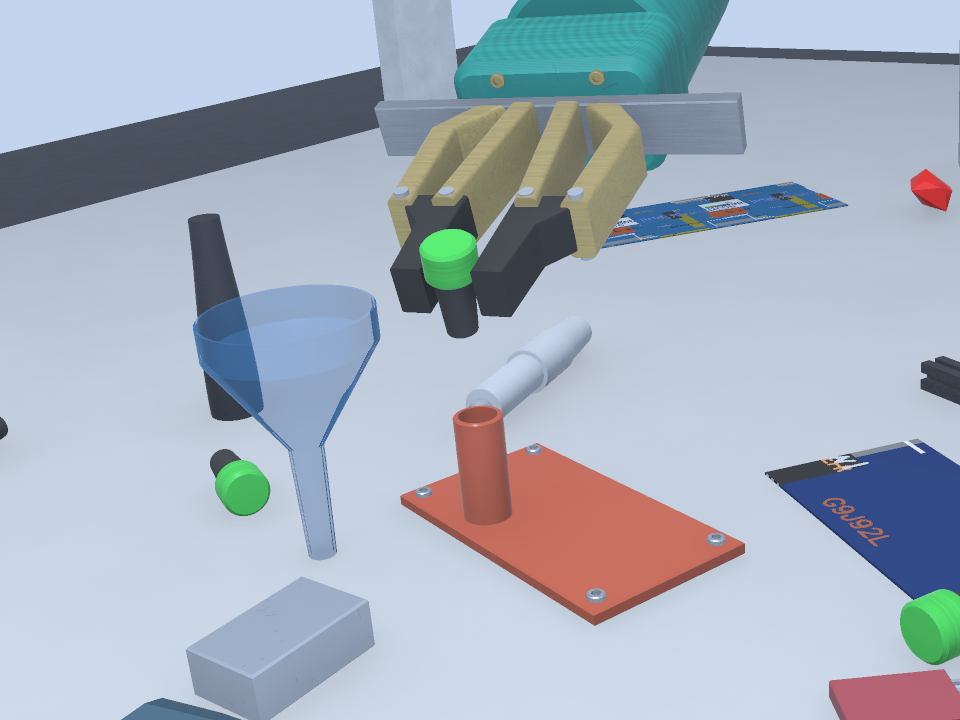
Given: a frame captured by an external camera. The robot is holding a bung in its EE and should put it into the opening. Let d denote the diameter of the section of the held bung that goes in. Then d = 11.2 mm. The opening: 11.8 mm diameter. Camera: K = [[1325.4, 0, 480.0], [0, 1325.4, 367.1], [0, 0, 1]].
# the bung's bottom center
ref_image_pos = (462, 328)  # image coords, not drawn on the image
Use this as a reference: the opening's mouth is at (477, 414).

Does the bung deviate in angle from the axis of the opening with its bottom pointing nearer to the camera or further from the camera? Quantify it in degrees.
Further, 17°
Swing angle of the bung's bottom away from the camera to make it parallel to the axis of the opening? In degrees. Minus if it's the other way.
-17
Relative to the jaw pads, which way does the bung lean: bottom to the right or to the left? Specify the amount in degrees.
Left, 4°
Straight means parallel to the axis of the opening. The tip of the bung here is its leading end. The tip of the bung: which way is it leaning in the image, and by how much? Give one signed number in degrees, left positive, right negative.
-3°
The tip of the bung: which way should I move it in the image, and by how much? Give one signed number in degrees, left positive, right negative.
3°
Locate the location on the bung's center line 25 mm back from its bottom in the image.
(449, 256)
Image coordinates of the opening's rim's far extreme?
(476, 407)
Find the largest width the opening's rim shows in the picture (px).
40 px
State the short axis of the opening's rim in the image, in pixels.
16 px
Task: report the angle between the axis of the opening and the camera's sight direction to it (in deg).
67°
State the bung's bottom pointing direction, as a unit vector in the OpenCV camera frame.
[0.14, 0.78, 0.61]
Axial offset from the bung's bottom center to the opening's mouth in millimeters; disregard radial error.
26.6 mm
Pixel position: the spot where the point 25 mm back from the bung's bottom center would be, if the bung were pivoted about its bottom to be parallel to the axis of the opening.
(453, 244)
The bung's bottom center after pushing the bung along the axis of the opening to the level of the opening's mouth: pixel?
(471, 413)
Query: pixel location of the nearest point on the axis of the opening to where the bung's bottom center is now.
(468, 329)
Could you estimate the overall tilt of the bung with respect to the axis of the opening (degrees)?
17°
